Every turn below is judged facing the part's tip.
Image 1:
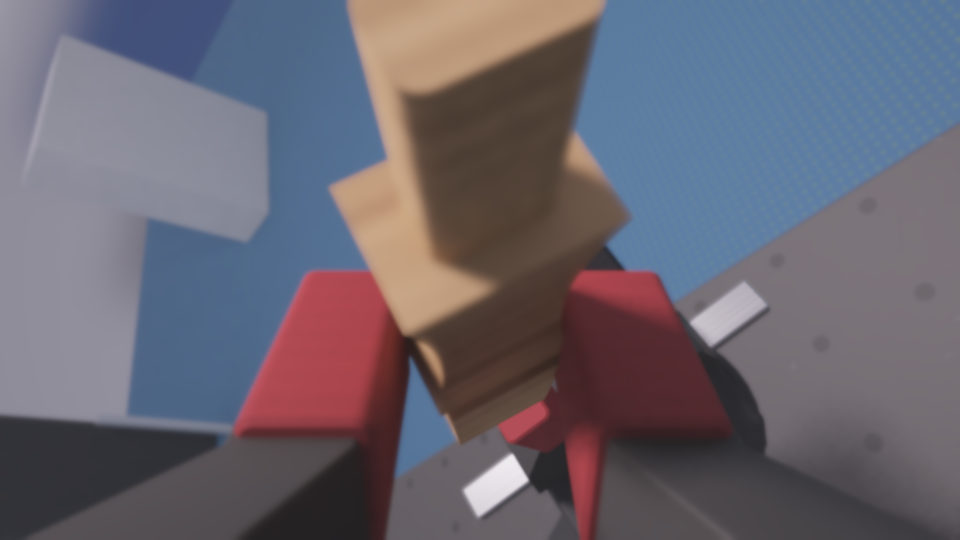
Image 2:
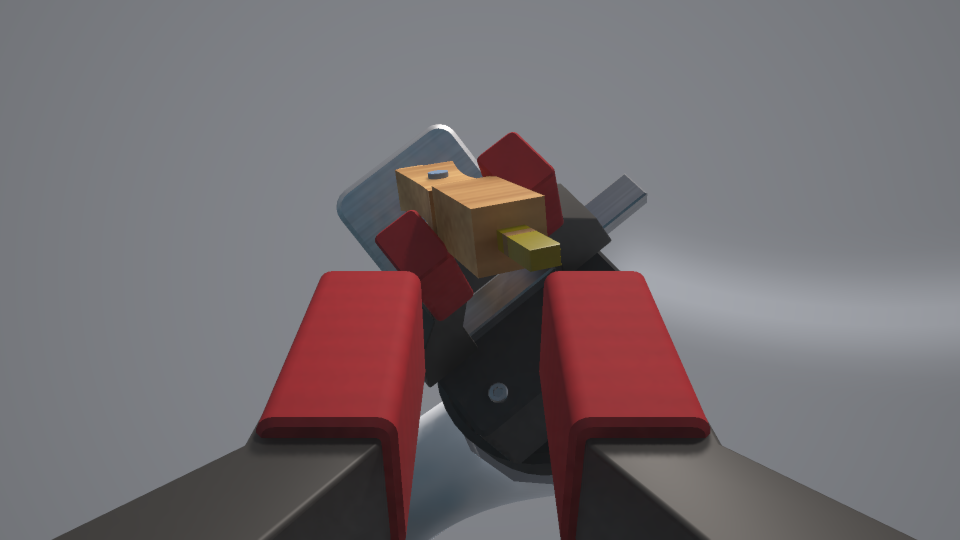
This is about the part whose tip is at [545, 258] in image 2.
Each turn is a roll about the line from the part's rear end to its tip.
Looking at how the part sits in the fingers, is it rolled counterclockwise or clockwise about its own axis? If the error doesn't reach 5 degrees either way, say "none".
clockwise

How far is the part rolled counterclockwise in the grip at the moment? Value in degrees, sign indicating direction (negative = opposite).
-28
